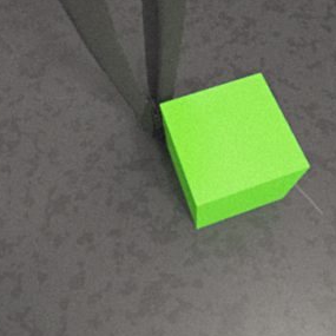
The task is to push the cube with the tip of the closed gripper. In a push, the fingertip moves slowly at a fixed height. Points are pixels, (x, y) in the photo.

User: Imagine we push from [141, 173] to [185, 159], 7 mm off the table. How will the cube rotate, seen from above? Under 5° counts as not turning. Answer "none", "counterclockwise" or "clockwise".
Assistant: clockwise
